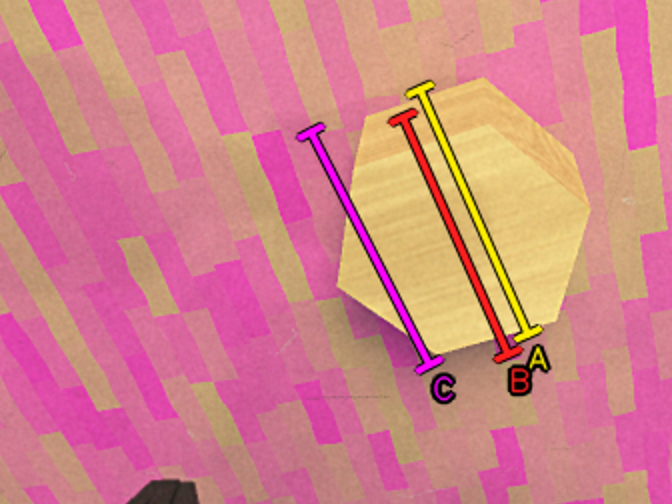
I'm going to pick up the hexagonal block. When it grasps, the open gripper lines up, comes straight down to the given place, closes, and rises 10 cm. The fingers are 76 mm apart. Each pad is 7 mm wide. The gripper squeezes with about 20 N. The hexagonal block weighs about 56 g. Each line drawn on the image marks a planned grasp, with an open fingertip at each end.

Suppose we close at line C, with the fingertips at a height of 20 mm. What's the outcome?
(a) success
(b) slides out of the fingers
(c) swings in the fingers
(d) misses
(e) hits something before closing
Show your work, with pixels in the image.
Open fingertips: [310, 132] and [429, 364]
Way in: clear.
The fingers overlap it by 13 mm from their tips.
They meet a corner or a slope.
That's too steep for friction to hold.
Answer: b
